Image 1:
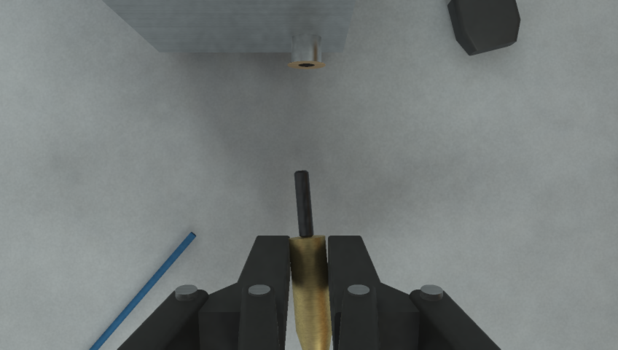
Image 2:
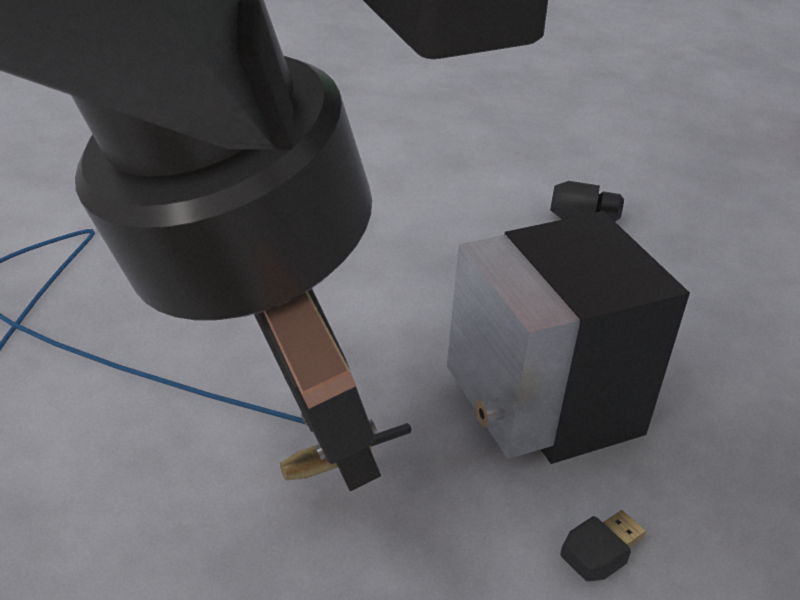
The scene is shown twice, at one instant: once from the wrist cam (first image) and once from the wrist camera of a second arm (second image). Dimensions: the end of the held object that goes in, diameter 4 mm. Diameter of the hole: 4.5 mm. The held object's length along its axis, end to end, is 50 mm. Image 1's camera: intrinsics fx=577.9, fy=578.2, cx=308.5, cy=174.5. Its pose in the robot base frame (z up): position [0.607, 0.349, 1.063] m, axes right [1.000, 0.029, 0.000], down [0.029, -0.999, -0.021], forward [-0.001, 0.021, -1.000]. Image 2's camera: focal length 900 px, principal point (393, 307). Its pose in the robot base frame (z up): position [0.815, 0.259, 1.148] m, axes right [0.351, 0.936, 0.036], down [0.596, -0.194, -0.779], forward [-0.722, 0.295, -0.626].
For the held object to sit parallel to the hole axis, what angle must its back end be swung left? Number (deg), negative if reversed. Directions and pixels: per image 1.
4.8
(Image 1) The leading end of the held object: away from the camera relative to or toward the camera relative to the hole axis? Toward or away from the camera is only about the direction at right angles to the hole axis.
toward
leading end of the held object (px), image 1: (301, 170)
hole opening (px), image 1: (306, 65)
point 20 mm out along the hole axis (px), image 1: (306, 137)
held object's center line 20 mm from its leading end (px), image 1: (307, 244)
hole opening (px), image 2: (481, 413)
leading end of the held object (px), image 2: (409, 427)
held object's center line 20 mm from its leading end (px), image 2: (360, 444)
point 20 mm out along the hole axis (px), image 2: (433, 427)
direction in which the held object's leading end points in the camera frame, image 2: [0.89, -0.25, 0.38]
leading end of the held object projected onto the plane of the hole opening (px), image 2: (480, 408)
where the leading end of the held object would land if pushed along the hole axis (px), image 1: (301, 63)
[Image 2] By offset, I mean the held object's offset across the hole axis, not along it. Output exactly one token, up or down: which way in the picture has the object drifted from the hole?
up
